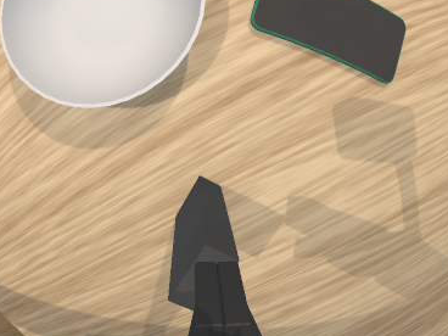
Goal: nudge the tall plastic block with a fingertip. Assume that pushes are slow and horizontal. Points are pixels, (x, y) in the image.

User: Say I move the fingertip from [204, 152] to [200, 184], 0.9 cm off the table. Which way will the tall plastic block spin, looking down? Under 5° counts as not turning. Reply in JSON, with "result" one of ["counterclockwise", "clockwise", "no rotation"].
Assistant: {"result": "no rotation"}

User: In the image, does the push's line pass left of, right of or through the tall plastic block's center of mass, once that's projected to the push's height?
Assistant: Through it

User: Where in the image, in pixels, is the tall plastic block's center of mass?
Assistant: [199, 232]

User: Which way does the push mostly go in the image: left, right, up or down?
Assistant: down
